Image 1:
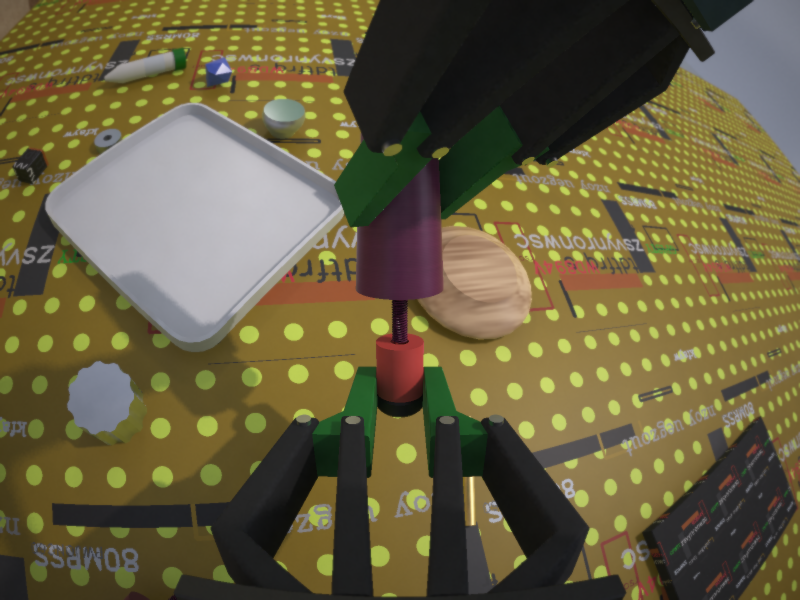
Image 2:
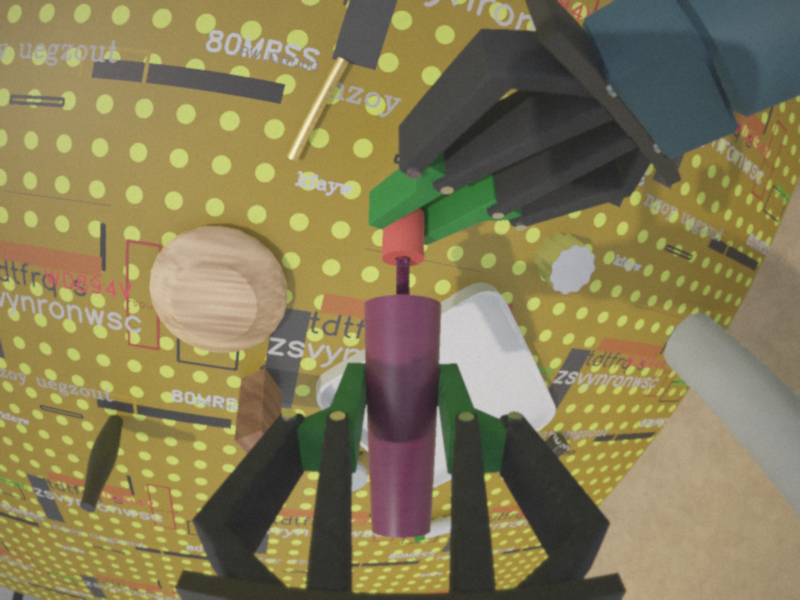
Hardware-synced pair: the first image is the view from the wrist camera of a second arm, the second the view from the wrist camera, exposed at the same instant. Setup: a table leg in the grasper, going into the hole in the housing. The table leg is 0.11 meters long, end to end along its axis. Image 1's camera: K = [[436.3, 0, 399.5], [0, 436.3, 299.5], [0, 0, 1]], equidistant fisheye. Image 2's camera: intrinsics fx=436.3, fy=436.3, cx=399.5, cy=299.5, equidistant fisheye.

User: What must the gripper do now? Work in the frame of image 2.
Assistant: It's lined up and straight, so slide it straight in.
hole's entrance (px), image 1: (399, 341)
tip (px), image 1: (399, 340)
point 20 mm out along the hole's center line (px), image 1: (399, 289)
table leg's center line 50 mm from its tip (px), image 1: (399, 204)
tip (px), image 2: (403, 259)
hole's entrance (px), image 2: (403, 259)
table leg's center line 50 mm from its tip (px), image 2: (402, 379)
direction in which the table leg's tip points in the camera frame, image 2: [0.01, -0.96, 0.29]
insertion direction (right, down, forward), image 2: [0.01, -0.96, 0.29]
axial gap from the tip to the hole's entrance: 0.4 mm
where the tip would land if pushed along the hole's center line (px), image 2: (403, 259)
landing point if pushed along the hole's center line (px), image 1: (399, 341)
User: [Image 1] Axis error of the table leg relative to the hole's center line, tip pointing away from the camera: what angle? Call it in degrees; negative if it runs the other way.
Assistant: 0
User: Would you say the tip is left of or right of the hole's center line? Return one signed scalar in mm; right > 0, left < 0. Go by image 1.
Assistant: 0.0
